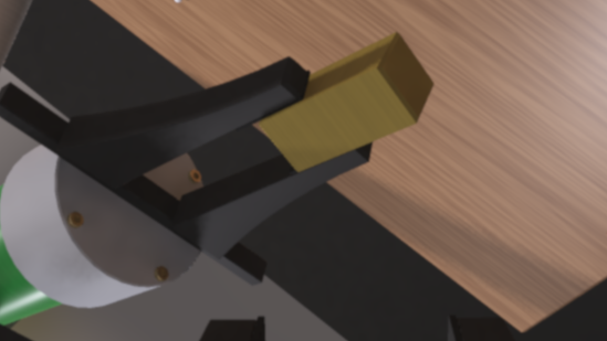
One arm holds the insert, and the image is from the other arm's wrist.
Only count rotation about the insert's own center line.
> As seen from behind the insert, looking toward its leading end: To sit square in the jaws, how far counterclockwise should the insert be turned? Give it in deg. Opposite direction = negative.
-15
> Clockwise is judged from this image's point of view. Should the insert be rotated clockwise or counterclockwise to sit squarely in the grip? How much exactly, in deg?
Counterclockwise, 15°
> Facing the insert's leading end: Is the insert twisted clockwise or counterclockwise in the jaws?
Clockwise
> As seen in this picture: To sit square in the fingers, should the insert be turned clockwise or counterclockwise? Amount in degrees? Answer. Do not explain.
Counterclockwise, 15°
